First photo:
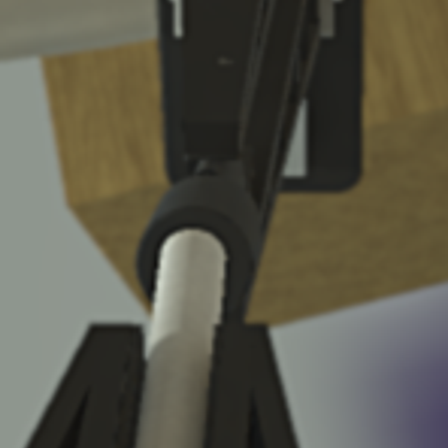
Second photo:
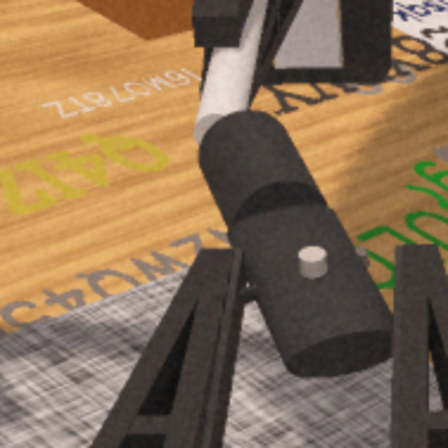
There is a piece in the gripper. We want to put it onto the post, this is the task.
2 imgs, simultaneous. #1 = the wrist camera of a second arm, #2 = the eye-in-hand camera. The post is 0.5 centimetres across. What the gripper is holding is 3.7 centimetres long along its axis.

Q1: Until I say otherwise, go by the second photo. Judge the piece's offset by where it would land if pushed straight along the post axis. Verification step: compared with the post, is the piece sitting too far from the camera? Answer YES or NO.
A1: NO
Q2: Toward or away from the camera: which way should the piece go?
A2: Away from the camera
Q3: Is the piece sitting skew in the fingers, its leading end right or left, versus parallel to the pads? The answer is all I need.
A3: Left
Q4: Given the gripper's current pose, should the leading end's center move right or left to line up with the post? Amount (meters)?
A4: Left, 0.0030 m
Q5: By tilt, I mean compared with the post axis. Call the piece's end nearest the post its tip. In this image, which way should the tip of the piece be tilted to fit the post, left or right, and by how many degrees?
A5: Right, 18.5 degrees
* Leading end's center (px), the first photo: (194, 265)
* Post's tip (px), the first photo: (193, 257)
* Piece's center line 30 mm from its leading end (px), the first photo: (218, 198)
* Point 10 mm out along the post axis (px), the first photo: (200, 195)
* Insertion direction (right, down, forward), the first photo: [0.00, 0.54, -0.84]
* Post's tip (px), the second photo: (217, 134)
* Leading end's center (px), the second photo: (243, 150)
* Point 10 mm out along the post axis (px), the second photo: (207, 182)
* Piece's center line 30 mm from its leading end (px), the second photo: (324, 309)
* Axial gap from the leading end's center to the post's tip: 0.0040 m
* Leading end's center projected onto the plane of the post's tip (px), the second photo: (247, 131)
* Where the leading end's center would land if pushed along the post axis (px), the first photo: (191, 291)
